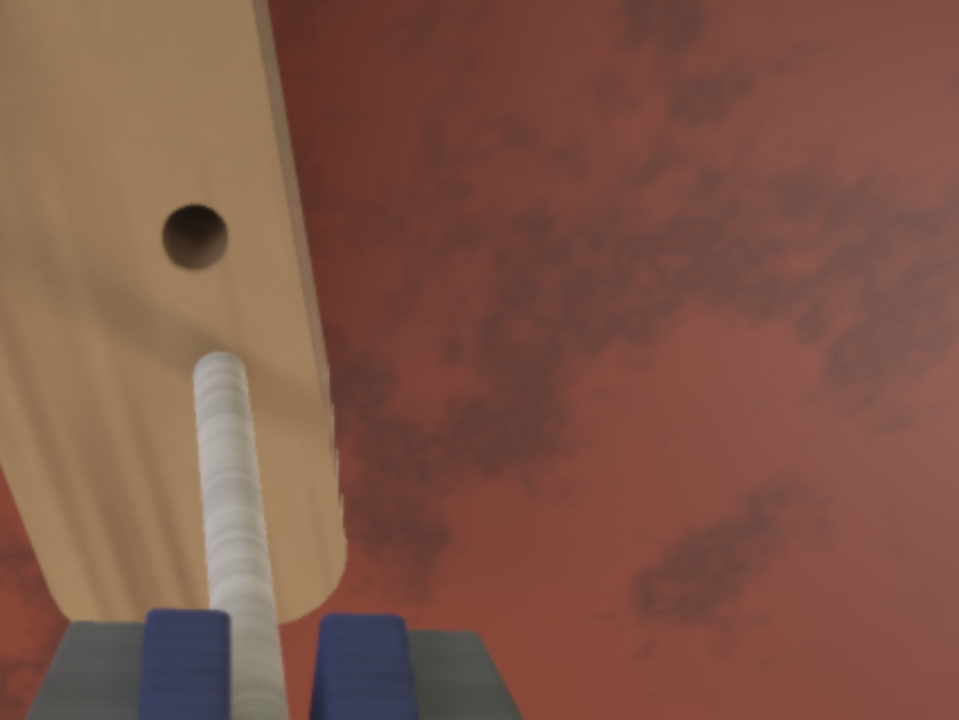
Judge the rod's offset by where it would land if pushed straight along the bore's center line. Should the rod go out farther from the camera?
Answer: No

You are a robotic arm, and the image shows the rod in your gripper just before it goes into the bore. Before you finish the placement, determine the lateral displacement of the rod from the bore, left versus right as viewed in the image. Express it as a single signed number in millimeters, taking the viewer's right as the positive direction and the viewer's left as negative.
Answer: +2.5 mm

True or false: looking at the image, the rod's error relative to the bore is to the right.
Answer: True

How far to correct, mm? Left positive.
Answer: 2.5 mm

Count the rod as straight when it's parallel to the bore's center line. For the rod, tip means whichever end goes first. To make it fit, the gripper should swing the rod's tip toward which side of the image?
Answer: Right
